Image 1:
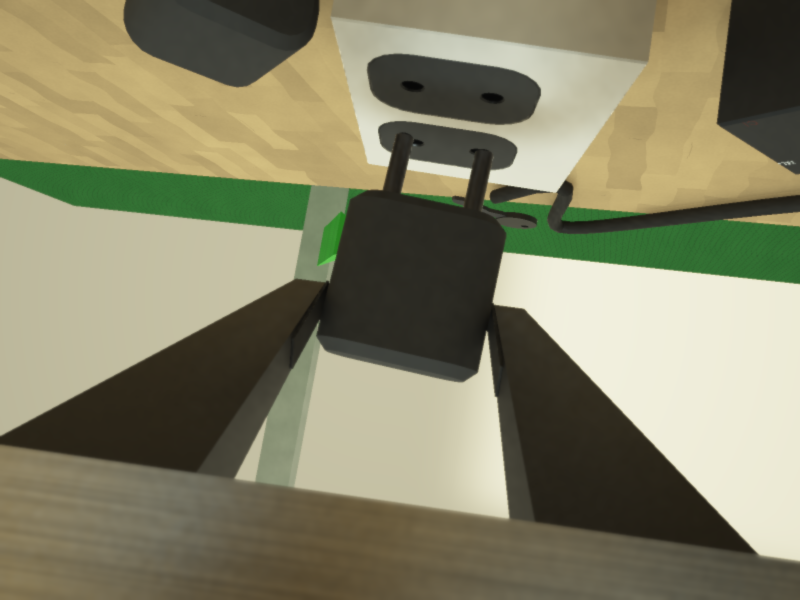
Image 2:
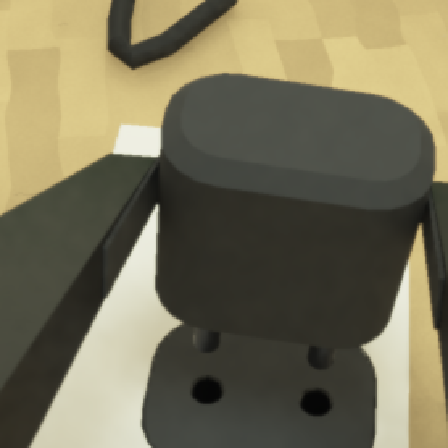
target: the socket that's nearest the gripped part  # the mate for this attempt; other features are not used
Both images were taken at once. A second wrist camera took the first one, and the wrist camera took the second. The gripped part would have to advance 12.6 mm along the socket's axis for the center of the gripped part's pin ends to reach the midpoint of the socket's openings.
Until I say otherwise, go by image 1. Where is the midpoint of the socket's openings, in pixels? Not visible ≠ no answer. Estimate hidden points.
[452, 92]

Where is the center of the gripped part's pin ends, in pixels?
[444, 143]

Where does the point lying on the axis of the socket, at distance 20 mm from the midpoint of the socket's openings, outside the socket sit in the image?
[438, 173]

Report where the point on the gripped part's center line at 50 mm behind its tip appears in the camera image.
[397, 352]

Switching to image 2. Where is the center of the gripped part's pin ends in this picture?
[263, 351]

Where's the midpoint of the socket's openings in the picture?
[261, 395]

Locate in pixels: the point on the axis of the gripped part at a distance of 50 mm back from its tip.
[299, 141]

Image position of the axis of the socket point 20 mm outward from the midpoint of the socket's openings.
[267, 324]

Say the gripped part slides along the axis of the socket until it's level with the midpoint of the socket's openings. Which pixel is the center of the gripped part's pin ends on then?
[259, 395]

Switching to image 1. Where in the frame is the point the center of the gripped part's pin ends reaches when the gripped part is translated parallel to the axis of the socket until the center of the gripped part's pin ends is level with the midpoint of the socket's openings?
[453, 92]

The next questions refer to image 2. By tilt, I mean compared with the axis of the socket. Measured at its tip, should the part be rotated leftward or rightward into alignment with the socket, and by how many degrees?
Rightward, 3°

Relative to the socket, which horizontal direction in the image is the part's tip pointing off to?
Left

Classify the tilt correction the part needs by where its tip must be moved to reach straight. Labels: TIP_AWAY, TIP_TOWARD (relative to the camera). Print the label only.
TIP_TOWARD

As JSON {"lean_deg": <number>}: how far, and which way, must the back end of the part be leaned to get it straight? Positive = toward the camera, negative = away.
{"lean_deg": -3}

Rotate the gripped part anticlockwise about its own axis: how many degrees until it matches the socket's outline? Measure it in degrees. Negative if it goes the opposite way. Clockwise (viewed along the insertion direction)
1

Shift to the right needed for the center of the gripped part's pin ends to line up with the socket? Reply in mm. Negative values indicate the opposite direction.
0.3

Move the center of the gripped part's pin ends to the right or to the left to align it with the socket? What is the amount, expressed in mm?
Right, 0.3 mm

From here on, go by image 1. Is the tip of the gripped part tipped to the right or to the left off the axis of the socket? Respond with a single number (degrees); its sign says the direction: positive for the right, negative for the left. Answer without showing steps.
3
